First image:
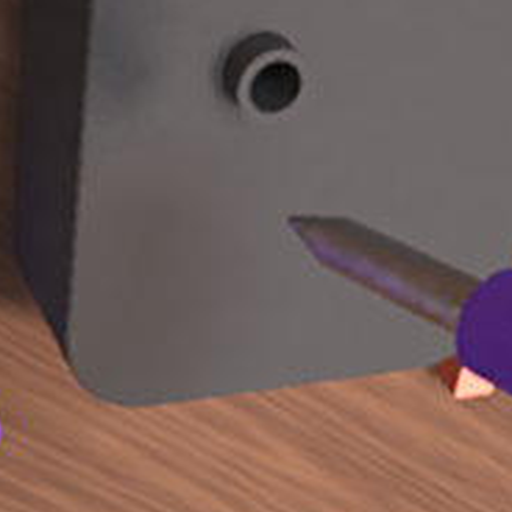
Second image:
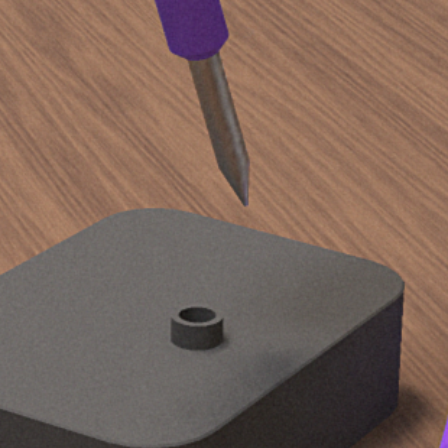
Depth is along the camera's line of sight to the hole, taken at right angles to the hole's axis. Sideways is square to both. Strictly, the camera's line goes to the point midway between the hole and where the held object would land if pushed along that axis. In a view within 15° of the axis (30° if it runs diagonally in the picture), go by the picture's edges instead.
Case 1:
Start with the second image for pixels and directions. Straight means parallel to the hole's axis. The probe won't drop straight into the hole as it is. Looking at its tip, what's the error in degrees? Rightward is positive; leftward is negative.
+15°
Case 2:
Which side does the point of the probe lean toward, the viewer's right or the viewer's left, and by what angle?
The viewer's right, 15°
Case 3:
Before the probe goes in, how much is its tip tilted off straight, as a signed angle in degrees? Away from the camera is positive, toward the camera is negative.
+5°
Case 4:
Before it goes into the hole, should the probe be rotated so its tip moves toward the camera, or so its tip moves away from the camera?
It should be rotated so its tip moves toward the camera.
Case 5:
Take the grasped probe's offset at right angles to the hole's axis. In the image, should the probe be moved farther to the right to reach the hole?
No
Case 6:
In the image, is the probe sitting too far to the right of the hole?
Yes
